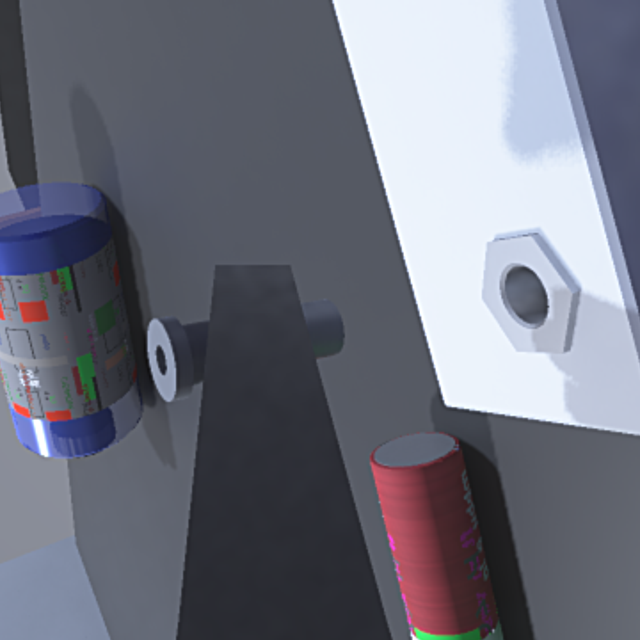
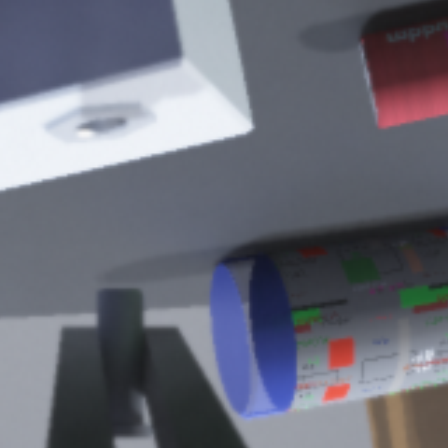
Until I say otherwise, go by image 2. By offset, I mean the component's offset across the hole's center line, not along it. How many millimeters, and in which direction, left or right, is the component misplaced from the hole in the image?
1 mm, left
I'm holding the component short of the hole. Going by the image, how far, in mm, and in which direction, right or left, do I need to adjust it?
1 mm, right
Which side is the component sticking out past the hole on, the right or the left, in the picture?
left
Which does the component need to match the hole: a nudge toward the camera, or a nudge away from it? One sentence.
It needs a nudge toward the camera.
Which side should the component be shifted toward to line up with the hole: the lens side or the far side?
the lens side
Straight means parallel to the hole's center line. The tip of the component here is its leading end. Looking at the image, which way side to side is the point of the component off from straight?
Right
